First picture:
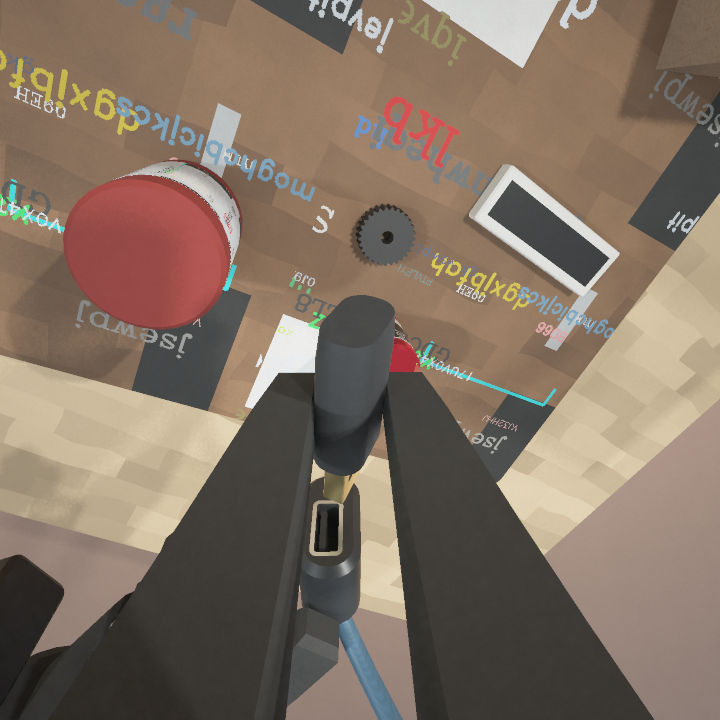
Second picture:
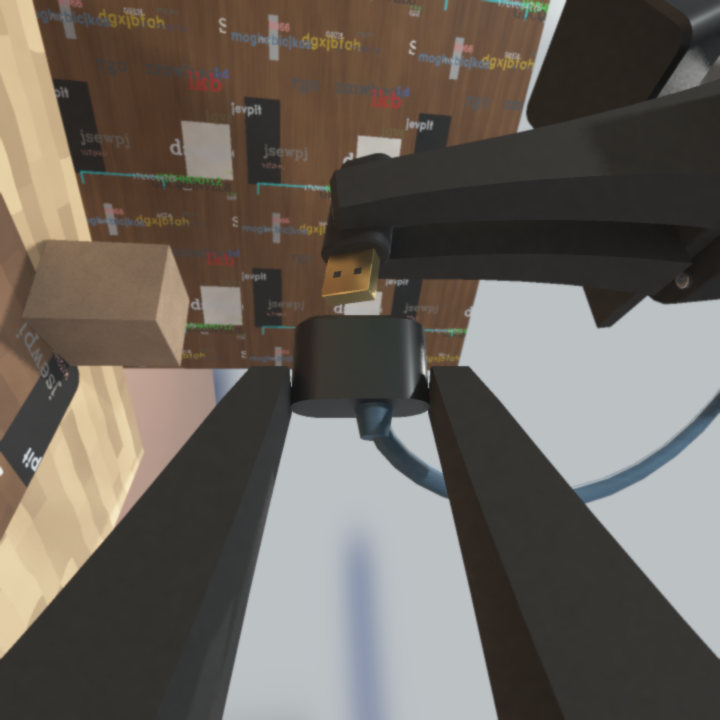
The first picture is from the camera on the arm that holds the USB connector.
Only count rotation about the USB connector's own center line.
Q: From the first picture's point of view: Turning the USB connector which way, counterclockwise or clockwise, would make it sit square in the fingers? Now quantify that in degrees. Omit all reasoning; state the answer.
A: 24° counterclockwise

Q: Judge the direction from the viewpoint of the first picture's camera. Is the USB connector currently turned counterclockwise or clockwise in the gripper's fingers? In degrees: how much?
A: 24° clockwise
